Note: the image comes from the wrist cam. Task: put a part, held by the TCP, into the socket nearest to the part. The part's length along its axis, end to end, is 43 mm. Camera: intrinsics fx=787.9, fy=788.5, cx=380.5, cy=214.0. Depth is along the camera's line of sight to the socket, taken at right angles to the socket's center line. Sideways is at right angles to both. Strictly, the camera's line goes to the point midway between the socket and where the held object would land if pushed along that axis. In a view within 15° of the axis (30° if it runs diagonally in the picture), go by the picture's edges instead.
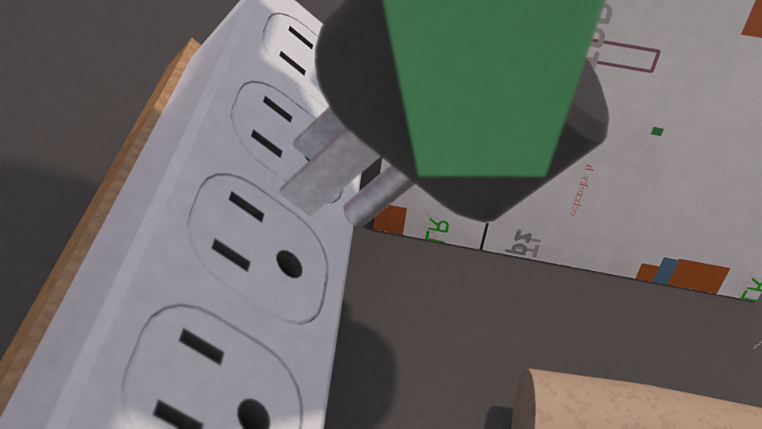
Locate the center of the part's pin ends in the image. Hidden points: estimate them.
(325, 196)

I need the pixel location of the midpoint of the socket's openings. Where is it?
(263, 246)

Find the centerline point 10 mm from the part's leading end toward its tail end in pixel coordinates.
(366, 160)

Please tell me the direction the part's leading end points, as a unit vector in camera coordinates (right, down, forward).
[-0.67, 0.54, 0.51]

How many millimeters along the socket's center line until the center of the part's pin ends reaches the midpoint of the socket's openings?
16.8 mm

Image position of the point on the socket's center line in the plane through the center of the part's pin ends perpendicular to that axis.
(324, 192)

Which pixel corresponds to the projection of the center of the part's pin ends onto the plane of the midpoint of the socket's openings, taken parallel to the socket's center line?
(263, 249)
